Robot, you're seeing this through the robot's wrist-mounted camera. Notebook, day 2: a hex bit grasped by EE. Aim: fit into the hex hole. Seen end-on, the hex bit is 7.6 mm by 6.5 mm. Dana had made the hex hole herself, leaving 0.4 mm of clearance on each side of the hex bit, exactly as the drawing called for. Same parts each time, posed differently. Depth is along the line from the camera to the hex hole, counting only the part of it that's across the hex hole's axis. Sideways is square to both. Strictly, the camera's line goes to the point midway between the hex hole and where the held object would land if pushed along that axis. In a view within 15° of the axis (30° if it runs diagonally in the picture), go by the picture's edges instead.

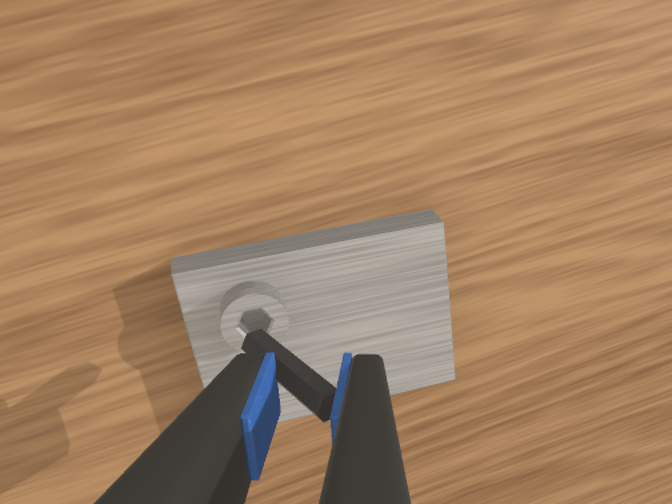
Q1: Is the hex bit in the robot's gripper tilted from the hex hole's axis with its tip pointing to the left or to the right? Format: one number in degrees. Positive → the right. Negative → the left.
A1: -21.5

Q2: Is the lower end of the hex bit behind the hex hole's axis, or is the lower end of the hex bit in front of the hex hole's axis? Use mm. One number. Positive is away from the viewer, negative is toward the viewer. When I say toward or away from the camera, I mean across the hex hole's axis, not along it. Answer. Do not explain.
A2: -1.7
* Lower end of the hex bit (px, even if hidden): [254, 342]
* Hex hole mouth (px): [255, 324]
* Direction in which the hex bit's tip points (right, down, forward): [-0.61, -0.35, 0.71]

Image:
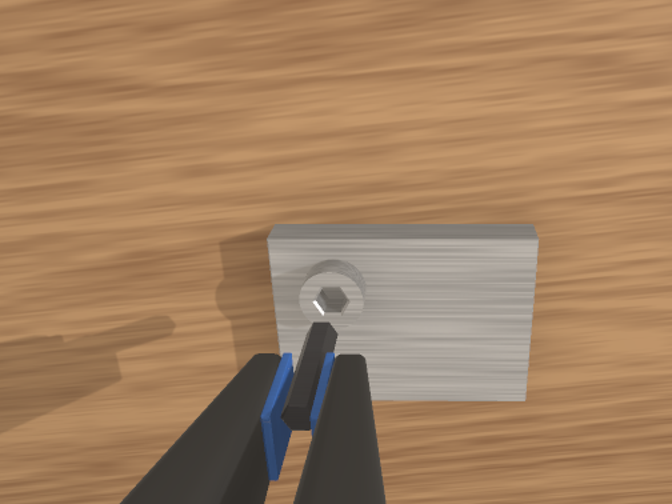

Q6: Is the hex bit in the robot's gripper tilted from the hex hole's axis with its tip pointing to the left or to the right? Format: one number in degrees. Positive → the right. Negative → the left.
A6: 0.0

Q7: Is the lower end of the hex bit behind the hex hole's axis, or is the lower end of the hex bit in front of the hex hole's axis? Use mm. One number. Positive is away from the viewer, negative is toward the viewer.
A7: 0.0
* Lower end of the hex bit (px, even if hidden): [322, 333]
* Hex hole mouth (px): [331, 301]
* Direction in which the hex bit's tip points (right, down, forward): [0.02, -0.47, 0.88]

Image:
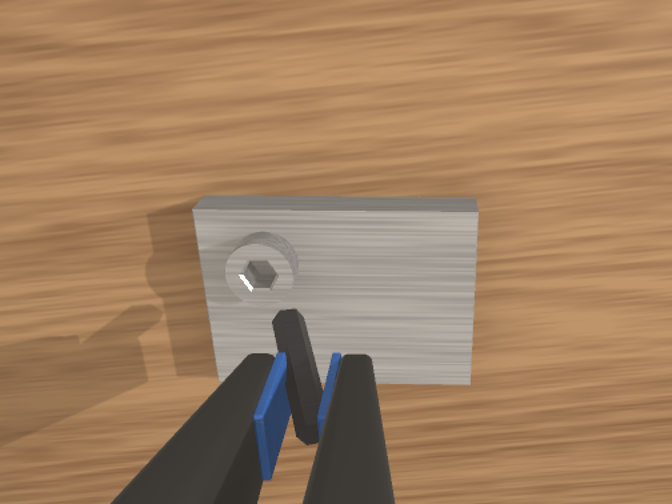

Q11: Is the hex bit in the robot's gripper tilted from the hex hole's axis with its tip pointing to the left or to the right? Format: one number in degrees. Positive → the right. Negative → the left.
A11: -23.7

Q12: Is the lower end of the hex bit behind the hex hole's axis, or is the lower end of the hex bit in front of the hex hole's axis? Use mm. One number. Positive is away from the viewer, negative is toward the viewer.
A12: 0.2
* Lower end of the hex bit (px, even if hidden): [287, 318]
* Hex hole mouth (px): [259, 275]
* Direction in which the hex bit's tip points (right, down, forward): [-0.29, -0.68, 0.67]
